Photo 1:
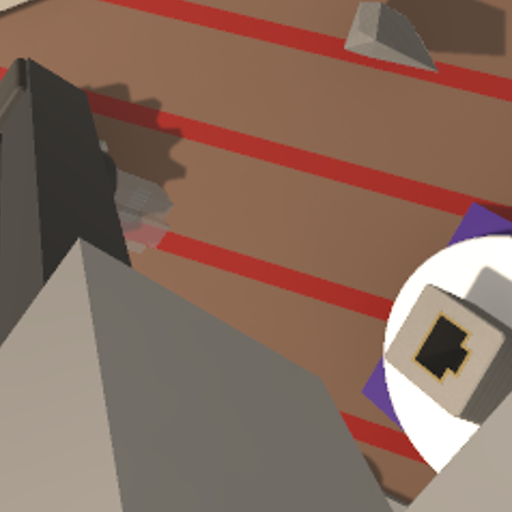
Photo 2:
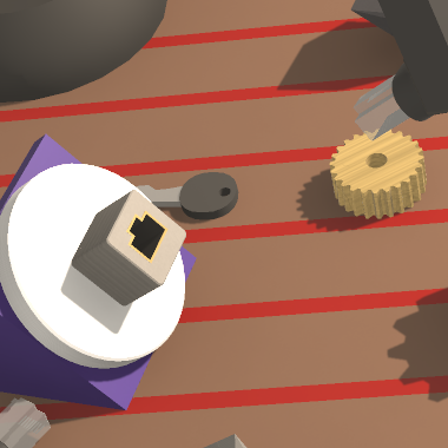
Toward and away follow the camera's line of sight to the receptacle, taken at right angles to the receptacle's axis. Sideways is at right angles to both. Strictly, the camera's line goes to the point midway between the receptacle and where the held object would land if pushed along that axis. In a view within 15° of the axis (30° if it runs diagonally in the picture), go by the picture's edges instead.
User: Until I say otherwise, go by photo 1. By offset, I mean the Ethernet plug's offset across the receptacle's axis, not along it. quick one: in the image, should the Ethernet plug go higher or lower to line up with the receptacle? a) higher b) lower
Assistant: b
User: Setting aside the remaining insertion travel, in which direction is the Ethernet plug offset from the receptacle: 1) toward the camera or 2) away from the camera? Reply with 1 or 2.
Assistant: 2
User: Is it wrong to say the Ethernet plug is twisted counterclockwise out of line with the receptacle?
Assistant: Yes
